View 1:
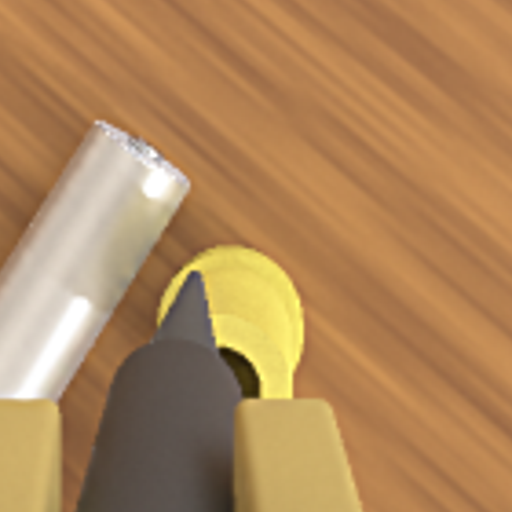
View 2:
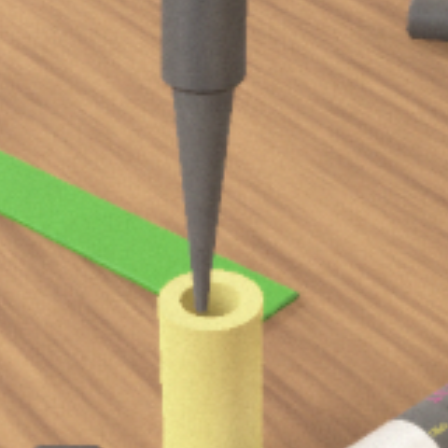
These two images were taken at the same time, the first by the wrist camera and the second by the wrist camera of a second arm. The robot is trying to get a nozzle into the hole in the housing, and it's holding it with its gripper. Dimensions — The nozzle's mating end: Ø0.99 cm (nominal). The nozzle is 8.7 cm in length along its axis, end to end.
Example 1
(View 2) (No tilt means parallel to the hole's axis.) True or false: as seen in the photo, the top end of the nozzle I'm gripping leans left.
False
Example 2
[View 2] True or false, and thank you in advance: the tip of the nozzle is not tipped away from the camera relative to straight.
True
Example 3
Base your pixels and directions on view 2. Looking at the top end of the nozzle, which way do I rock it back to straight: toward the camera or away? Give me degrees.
Toward the camera, 8°
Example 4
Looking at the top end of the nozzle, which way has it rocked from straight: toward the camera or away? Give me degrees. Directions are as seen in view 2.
Away from the camera, 8°
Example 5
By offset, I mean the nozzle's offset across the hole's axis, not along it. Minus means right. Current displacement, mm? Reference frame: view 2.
1.6 mm
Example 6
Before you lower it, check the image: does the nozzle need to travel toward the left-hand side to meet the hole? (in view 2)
No
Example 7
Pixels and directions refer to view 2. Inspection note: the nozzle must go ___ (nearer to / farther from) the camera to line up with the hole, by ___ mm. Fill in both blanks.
Farther from, 15.1 mm
